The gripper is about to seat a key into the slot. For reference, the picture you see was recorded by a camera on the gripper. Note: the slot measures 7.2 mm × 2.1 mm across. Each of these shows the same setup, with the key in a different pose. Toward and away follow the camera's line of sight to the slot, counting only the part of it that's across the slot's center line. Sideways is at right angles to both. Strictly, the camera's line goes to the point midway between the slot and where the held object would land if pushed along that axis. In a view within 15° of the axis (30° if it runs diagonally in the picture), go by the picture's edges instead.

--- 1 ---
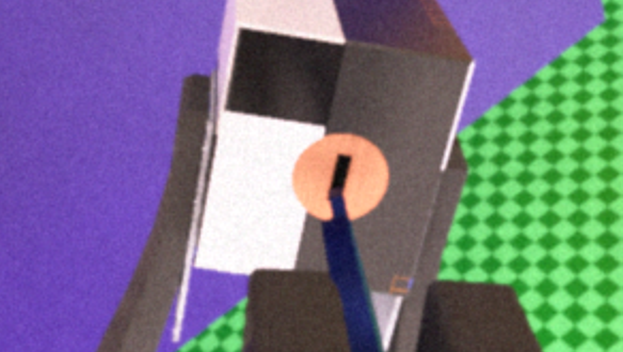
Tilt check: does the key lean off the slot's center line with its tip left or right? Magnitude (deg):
0°
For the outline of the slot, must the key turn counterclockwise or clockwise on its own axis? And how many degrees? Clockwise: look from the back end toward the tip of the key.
26° clockwise
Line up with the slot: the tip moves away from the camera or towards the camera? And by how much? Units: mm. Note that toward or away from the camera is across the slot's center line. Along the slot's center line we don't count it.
1.2 mm towards
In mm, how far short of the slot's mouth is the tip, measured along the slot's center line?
2.4 mm

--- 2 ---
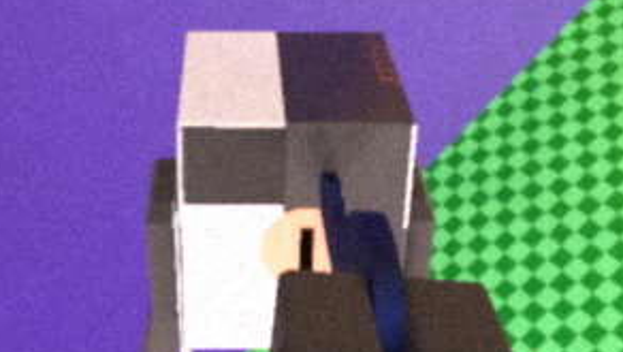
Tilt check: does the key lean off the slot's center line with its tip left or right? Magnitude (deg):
1° left
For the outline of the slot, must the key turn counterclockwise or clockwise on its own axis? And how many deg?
4° counterclockwise
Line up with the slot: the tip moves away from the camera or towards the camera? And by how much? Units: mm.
11.1 mm away
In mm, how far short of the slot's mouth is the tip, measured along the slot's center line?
1.0 mm

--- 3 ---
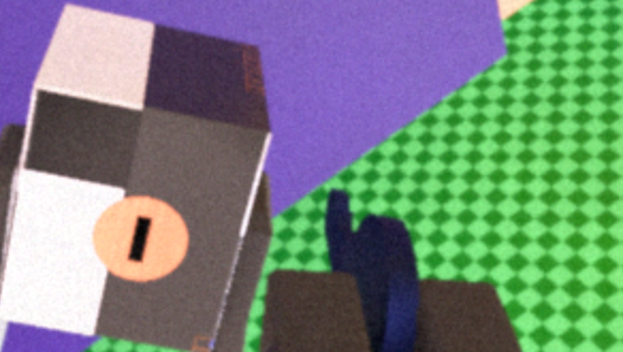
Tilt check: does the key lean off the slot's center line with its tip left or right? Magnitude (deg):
1° right
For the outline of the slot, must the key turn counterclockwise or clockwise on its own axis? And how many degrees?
1° clockwise
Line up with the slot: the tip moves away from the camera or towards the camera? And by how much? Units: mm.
5.2 mm away
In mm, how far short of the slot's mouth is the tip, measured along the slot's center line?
0.4 mm

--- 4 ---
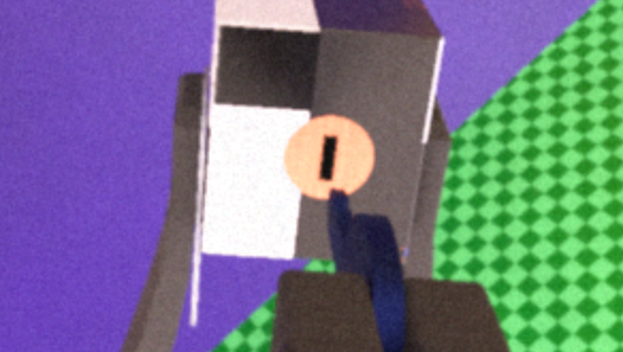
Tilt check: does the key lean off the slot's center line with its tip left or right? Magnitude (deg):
0°
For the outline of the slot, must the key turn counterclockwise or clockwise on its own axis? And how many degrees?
0°
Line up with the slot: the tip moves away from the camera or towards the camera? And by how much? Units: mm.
0.0 mm
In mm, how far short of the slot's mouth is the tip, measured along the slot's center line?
11.8 mm

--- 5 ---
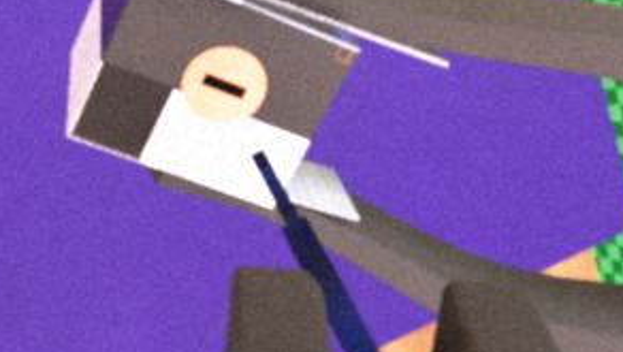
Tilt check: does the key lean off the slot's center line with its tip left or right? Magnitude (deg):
8° left
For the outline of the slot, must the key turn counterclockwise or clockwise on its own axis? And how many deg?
40° counterclockwise
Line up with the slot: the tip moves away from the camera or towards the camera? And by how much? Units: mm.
2.9 mm away
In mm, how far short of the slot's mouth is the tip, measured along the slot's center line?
29.3 mm

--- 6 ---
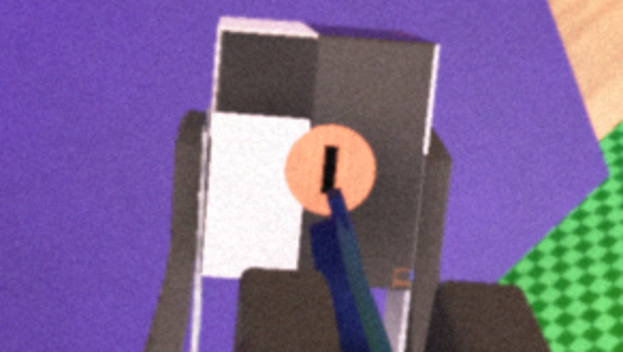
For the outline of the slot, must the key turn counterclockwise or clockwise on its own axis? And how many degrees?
26° clockwise
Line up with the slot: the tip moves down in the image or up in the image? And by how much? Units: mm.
1.4 mm up
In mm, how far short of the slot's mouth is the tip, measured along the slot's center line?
Unclear when looking along the axis: probably 0 to 14 mm. A look from the side would settle it.

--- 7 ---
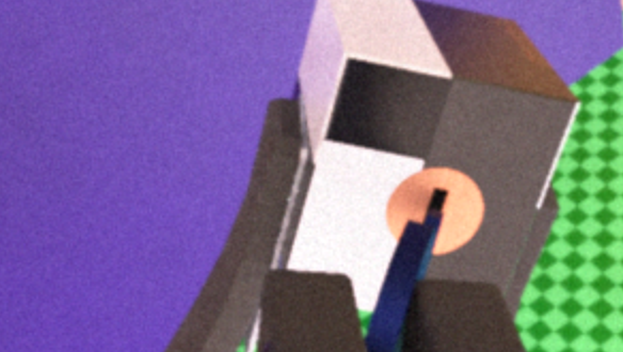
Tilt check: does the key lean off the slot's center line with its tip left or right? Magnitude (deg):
16° right
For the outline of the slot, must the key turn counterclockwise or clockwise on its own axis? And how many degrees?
3° clockwise
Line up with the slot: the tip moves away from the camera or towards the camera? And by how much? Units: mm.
0.0 mm
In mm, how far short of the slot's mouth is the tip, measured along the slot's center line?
1.6 mm
